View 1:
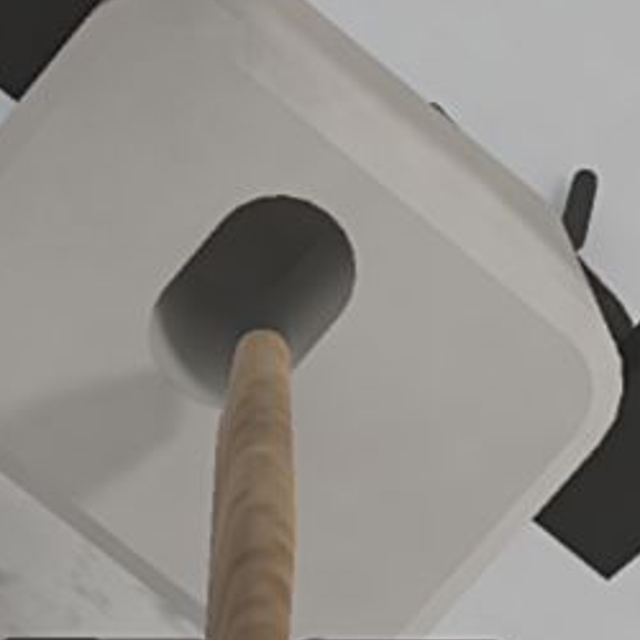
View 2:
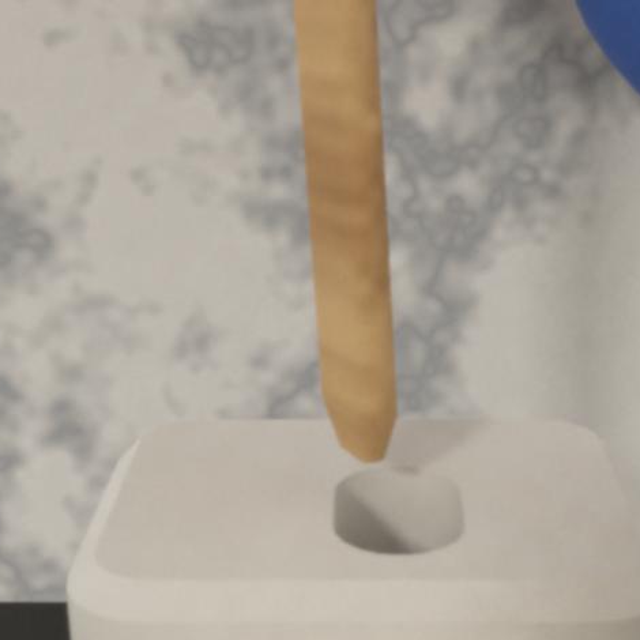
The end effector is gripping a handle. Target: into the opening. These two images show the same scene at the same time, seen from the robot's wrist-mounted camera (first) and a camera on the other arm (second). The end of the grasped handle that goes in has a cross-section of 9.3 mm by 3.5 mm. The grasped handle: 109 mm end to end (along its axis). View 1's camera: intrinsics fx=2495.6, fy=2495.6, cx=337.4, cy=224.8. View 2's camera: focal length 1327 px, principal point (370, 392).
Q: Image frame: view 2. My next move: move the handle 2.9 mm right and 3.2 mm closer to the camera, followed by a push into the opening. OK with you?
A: No. Swing the handle's rear end 3° right, pivoting on its leading end. Twist it 27° clockwise, as seen from its rear end. Then make that move, and guide it straight in.
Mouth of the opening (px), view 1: (251, 302)
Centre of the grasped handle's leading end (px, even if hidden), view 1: (253, 378)
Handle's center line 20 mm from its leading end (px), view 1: (251, 483)
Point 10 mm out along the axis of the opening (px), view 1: (246, 339)
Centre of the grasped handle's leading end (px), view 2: (361, 451)
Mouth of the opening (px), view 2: (398, 507)
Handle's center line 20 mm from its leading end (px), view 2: (346, 207)
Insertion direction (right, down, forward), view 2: [0.00, 0.93, 0.36]
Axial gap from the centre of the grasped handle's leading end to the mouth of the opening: 3.5 mm
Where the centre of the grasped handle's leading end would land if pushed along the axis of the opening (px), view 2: (362, 490)
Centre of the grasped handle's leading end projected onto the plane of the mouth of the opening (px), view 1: (254, 364)

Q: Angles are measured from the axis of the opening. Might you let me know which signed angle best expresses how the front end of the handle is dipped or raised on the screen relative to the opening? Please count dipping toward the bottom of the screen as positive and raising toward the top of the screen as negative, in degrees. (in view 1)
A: -3°

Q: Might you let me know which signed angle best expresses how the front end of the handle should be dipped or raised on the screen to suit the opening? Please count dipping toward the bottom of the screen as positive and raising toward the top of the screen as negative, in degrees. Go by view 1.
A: +3°
